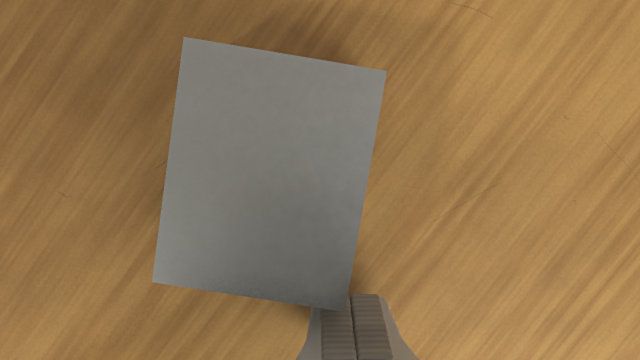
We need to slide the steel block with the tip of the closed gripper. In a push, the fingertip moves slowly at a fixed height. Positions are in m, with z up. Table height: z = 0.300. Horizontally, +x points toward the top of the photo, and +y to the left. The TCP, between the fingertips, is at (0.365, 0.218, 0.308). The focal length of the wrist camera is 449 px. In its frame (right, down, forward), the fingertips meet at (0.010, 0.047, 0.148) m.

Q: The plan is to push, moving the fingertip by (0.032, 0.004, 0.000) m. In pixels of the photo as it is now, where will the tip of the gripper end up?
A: (337, 226)

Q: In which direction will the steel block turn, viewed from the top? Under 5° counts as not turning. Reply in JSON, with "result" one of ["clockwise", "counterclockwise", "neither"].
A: {"result": "counterclockwise"}

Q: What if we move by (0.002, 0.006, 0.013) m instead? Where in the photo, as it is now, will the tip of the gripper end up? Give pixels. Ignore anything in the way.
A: (331, 332)

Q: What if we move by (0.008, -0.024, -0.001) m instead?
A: (420, 298)
